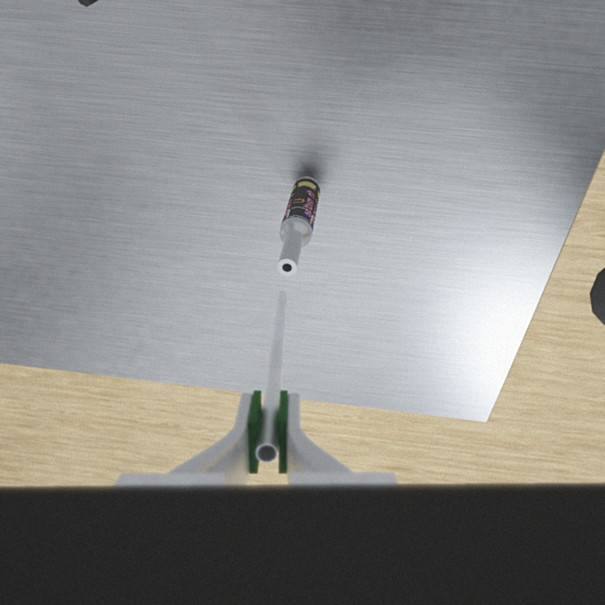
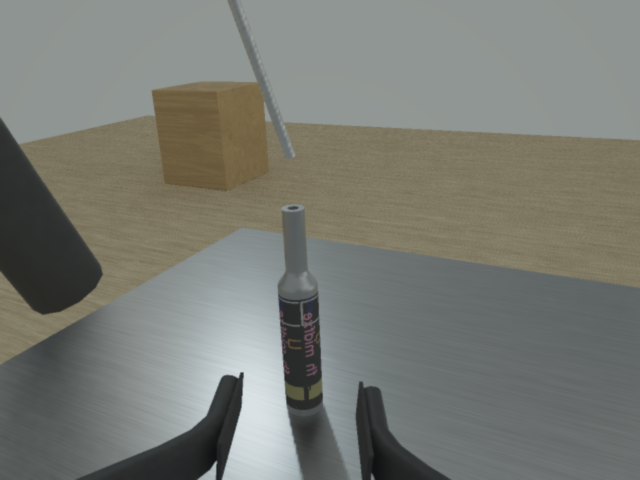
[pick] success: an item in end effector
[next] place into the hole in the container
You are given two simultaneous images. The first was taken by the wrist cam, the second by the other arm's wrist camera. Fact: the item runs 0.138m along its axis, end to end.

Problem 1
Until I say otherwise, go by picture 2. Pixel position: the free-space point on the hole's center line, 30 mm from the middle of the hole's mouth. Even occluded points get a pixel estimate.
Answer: (289, 143)

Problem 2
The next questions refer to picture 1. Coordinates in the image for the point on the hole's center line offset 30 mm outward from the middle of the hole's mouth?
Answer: (279, 299)

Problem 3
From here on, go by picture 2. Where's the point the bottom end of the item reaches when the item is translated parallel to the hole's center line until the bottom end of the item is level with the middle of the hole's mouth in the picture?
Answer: (293, 206)

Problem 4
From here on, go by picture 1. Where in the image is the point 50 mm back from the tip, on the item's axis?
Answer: (279, 326)

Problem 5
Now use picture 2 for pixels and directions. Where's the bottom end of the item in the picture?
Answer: (290, 156)

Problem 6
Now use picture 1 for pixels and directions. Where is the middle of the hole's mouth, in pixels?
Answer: (287, 267)

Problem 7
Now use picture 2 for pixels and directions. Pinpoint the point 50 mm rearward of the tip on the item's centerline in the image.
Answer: (251, 49)

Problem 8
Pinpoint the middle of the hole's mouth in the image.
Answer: (293, 208)

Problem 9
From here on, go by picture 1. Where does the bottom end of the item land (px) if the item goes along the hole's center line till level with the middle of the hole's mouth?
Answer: (288, 270)

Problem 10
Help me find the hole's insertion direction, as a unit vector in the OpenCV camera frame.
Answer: [0.10, -0.57, 0.81]

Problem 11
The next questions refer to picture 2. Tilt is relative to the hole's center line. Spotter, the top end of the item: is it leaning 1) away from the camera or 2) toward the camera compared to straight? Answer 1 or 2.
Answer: 2

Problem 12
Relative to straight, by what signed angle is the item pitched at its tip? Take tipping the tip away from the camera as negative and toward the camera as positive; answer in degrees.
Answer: -15.1°

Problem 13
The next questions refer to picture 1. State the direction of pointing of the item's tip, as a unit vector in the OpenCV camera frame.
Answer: [-0.02, -0.26, 0.96]

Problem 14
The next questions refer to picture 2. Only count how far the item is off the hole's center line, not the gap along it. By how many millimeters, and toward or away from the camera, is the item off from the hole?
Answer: 1.7 mm away from the camera.

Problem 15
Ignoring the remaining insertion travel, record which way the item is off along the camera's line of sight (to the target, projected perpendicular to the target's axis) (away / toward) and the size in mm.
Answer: Away, 1.7 mm

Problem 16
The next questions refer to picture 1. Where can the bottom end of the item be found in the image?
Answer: (282, 295)
